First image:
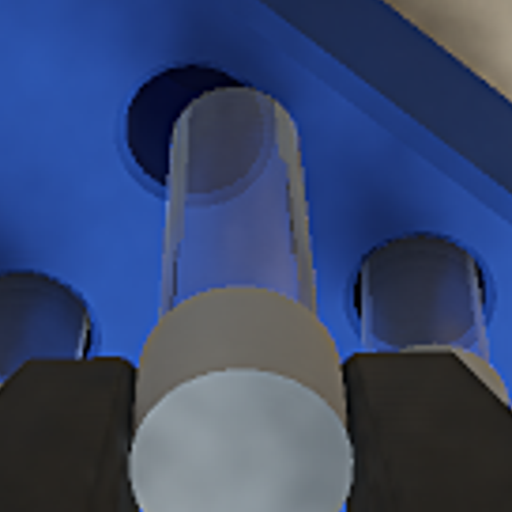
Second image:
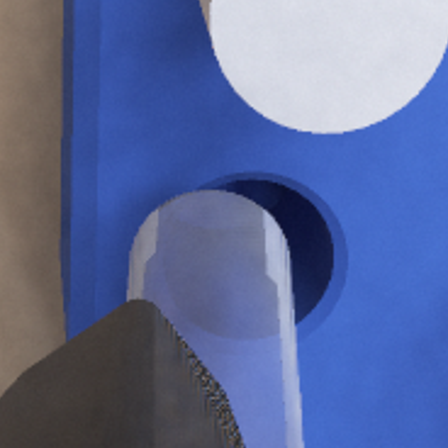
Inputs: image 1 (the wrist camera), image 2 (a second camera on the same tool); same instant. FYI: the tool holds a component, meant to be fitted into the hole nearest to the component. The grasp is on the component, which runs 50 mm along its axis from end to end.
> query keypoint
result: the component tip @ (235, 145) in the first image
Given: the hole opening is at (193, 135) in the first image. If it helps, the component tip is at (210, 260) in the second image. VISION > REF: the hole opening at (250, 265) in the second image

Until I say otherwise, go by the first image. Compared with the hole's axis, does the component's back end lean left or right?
Right
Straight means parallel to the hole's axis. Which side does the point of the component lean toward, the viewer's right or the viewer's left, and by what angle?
The viewer's left, 2.2°
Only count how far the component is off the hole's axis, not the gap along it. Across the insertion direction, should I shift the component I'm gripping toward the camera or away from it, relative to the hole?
I should shift it away from the camera.
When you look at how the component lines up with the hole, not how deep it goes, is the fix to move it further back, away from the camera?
Yes
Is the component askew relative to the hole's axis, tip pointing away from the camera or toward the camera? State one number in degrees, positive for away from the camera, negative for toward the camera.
4.7
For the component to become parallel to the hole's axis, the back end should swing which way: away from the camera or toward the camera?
Away
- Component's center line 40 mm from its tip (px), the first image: (239, 384)
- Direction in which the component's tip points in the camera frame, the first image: [-0.01, -0.48, 0.87]
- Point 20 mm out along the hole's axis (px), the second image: (284, 393)
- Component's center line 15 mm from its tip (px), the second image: (209, 357)
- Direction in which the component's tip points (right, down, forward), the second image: [-0.01, -0.48, 0.87]
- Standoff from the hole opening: 4 mm
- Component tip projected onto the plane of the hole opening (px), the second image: (204, 235)
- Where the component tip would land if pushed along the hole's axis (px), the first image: (237, 122)
